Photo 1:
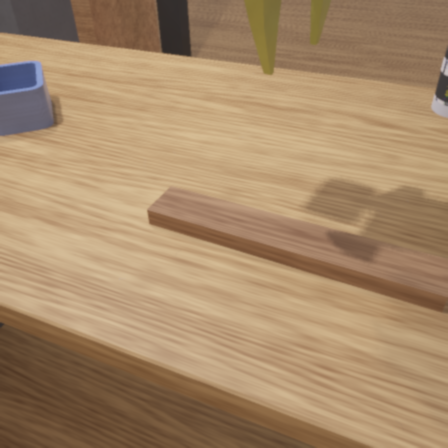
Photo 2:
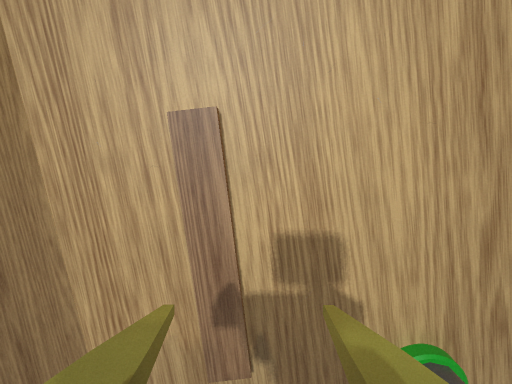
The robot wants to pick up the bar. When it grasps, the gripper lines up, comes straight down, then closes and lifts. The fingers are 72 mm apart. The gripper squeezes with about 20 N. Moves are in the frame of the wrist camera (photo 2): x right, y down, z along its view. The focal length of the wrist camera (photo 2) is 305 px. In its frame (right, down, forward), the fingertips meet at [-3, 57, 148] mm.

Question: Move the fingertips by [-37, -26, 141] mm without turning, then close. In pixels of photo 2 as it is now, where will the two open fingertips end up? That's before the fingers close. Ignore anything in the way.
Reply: [175, 224] and [251, 225]

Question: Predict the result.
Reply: It's held firmly, and lifts cleanly.
